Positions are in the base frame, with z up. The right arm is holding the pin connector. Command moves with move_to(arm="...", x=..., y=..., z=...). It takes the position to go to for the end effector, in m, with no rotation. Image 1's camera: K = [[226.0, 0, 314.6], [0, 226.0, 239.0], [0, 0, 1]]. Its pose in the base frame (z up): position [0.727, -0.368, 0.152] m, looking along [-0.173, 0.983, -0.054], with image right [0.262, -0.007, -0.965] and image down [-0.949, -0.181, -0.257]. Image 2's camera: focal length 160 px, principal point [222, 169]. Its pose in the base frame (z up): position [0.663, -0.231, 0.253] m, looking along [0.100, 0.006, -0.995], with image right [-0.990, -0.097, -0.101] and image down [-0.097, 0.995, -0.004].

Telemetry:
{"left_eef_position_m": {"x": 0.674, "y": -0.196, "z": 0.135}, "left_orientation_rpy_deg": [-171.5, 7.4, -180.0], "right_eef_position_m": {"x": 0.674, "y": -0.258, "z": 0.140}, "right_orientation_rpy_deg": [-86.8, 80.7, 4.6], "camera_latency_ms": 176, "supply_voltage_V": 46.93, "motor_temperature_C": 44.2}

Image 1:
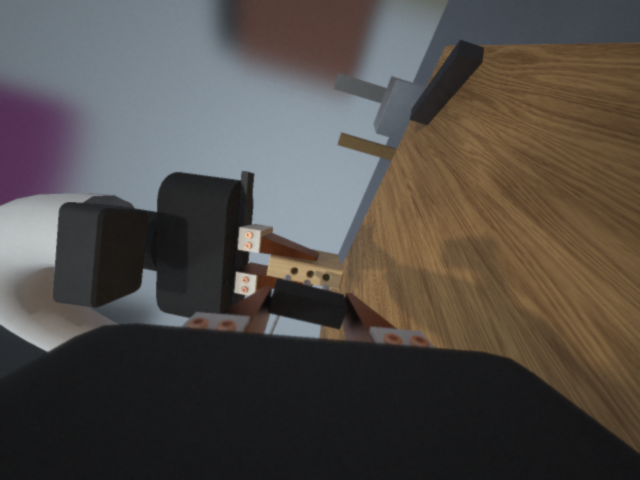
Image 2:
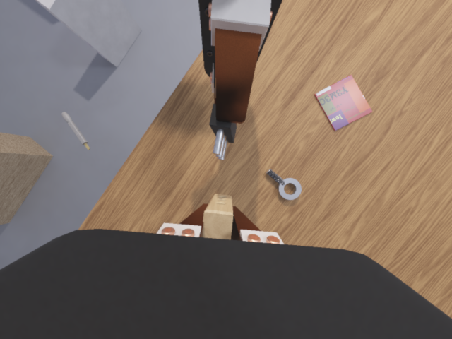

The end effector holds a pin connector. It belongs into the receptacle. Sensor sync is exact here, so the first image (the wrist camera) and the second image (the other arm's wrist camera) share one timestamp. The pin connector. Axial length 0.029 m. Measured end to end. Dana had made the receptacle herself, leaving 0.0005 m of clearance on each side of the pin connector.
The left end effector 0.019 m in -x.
move_to(arm="left", x=0.655, y=-0.196, z=0.135)
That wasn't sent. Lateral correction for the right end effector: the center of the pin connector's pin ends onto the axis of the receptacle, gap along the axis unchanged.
move_to(arm="right", x=0.669, y=-0.258, z=0.137)
